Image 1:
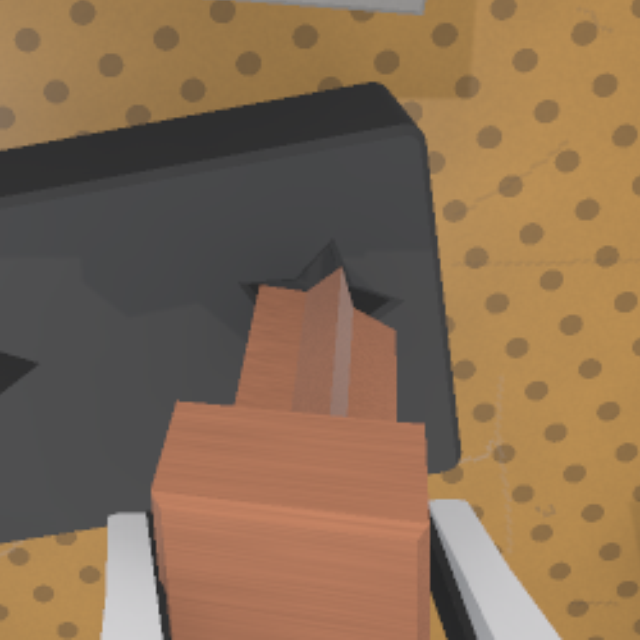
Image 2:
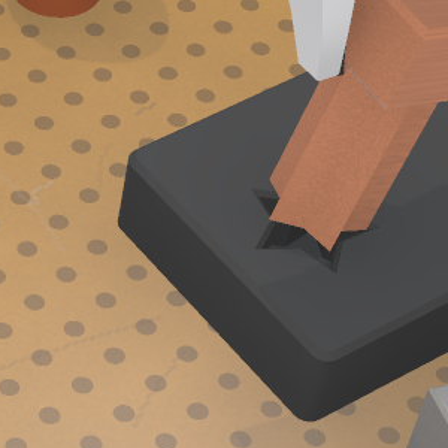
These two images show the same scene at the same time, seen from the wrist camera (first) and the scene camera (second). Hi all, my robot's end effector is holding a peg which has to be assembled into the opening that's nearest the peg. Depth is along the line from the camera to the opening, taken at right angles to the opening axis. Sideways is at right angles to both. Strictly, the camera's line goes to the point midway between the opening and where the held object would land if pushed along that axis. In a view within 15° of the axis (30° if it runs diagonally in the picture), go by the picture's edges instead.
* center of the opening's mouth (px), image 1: (316, 316)
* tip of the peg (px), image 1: (320, 325)
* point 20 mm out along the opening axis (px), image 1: (356, 417)
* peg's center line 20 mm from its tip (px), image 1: (309, 430)
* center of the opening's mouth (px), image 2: (310, 222)
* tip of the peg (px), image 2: (312, 212)
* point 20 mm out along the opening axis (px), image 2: (334, 132)
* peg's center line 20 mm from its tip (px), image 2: (365, 114)
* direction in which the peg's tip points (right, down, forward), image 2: [-0.26, 0.68, 0.69]
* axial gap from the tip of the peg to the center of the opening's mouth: 2.2 mm
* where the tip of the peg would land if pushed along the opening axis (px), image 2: (310, 222)
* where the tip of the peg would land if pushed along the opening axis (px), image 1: (316, 316)
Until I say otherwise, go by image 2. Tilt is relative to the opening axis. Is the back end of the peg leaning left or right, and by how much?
Right, 11.0°
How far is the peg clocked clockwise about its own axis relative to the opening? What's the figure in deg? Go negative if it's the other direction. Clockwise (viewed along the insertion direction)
5.7
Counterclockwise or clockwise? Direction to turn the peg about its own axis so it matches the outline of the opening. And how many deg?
counterclockwise, 5.7 degrees
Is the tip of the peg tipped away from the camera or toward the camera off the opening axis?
toward
